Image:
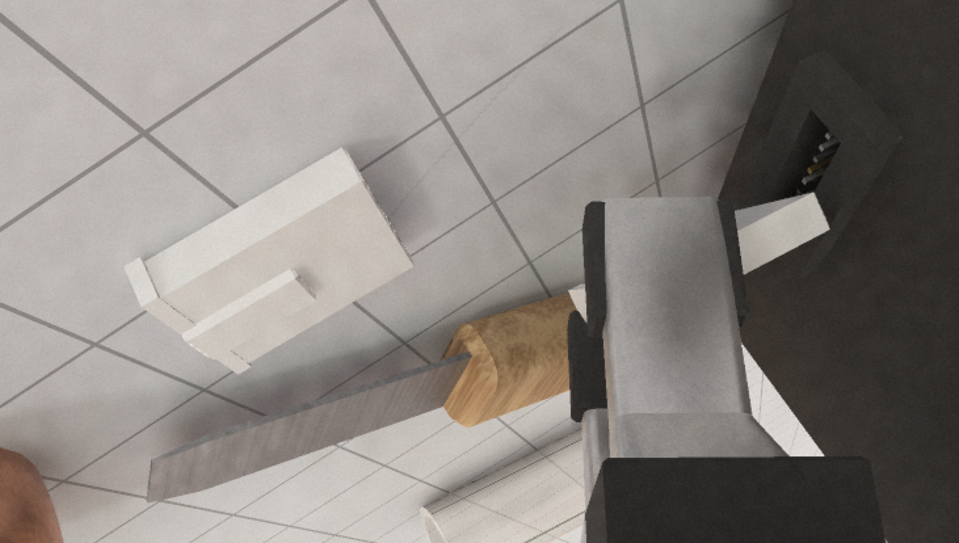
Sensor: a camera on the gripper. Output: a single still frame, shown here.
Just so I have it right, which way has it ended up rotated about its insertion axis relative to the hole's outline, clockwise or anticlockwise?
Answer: Clockwise
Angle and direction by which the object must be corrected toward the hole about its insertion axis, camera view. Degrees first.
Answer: 28° counterclockwise
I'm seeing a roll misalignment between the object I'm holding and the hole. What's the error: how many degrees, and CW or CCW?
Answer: 28° CW
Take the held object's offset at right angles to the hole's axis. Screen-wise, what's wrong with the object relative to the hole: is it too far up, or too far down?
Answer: It's too far down on the screen.
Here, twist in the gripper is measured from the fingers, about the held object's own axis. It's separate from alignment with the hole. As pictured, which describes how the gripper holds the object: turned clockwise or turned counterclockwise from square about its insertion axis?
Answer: It's held turned clockwise from square.
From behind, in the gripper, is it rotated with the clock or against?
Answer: with
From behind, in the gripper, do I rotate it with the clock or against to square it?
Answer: against
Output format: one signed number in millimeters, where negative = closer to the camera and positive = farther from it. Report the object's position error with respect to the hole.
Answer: 3.7
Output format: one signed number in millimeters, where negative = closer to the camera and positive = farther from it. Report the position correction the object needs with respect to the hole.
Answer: -3.7
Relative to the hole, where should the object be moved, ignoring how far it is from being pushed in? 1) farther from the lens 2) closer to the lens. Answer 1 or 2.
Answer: 2
